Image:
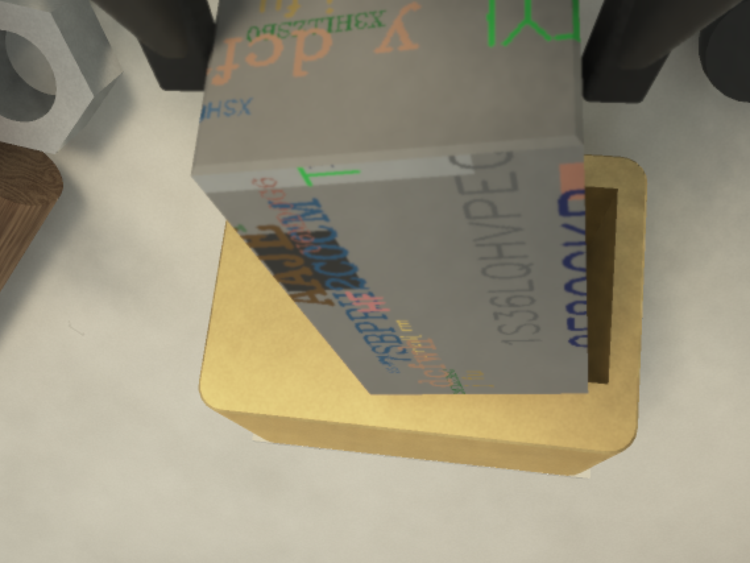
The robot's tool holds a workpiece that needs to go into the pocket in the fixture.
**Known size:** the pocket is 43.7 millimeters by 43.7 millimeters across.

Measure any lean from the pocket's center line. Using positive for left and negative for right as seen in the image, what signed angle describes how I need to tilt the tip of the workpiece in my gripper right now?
10°
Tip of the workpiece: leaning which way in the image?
Right
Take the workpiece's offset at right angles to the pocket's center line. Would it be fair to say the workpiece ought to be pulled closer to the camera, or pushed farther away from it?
pushed
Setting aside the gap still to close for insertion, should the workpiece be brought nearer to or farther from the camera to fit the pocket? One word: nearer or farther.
farther
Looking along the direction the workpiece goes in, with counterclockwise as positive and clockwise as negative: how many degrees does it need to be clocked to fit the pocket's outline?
-4°
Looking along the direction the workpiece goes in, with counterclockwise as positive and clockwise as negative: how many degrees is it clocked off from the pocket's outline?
4°
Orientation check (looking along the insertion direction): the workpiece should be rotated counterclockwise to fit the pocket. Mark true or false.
False
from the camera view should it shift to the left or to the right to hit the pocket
to the right
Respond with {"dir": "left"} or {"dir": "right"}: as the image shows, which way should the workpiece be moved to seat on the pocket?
{"dir": "right"}
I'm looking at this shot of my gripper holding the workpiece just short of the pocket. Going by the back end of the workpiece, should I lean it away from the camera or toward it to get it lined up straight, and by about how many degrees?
Toward the camera, 5°
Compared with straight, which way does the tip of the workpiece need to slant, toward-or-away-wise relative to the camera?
Away from the camera
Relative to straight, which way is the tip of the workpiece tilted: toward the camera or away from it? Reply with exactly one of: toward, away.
toward
